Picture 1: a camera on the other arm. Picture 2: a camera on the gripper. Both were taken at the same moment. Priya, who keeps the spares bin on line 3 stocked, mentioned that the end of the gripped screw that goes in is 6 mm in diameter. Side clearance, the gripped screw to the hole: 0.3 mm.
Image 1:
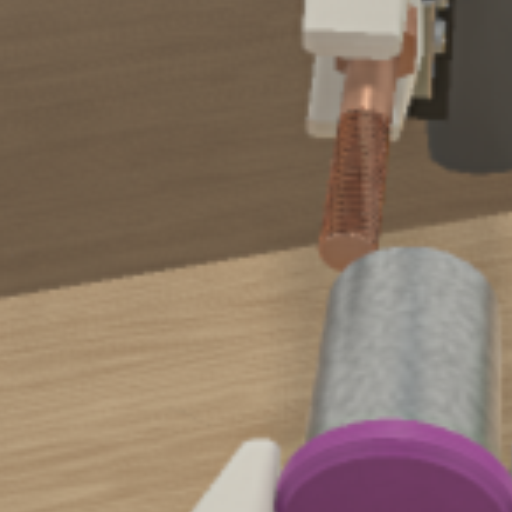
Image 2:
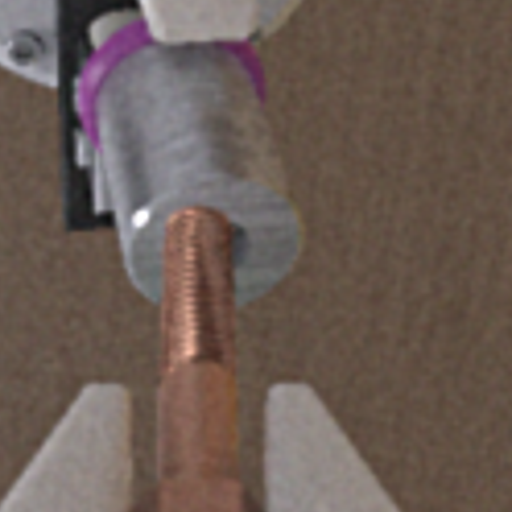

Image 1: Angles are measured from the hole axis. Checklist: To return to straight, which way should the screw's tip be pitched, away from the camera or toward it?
The tip should be pitched 10.3° toward the camera.
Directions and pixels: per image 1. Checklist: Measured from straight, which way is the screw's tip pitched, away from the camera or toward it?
The tip is pitched 10.3° away from the camera.
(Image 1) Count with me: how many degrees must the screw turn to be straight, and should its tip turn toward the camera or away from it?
10.3 degrees, toward the camera.
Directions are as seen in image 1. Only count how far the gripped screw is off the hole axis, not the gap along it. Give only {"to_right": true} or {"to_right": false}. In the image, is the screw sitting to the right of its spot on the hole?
{"to_right": false}
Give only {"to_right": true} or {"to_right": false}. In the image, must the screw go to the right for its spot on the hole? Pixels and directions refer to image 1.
{"to_right": true}
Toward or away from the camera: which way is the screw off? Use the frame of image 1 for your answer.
Toward the camera
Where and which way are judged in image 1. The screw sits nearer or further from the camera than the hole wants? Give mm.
Nearer, 2.0 mm.
